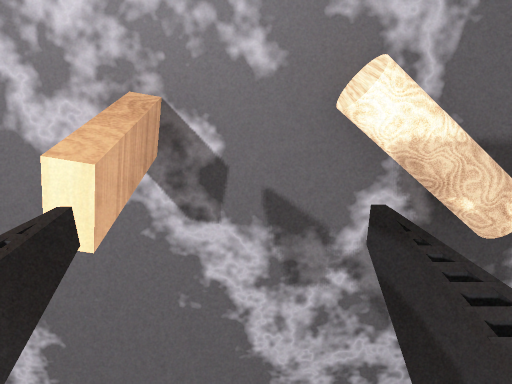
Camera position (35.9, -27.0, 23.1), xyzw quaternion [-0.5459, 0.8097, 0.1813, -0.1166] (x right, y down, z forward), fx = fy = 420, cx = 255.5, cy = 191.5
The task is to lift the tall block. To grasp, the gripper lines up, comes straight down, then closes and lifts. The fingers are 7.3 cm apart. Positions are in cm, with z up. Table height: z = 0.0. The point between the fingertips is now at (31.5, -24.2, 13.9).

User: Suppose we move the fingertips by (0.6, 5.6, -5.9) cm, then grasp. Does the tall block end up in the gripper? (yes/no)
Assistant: yes

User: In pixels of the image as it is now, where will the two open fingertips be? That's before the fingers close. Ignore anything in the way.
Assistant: (5, 186) and (190, 185)

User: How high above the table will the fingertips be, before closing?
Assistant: 8.1 cm

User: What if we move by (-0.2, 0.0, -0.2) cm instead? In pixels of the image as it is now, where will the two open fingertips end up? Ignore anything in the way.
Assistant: (82, 227) and (368, 226)

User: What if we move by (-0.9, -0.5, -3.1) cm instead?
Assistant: (141, 195) and (368, 194)

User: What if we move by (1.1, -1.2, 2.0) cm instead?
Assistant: (56, 209) and (438, 207)

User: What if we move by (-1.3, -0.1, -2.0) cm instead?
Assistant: (127, 227) and (367, 226)
